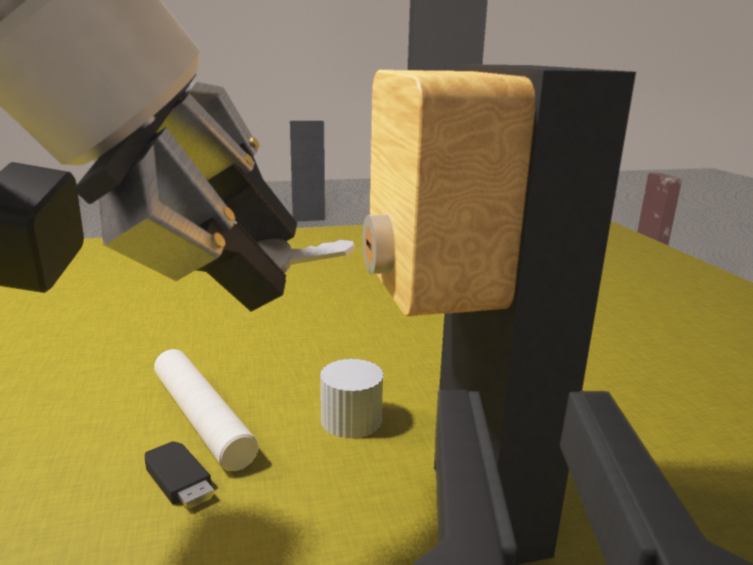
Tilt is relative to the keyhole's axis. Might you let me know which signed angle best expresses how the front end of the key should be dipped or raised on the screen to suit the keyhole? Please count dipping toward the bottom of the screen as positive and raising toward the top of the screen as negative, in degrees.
+7°
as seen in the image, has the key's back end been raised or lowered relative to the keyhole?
it's been lowered.
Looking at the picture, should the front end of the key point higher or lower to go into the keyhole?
lower
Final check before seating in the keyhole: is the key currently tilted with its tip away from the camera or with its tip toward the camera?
It is tilted with its tip 20° toward the camera.
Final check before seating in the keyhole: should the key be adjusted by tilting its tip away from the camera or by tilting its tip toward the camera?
It should be adjusted by tilting its tip 20° away from the camera.
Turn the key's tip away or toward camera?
away
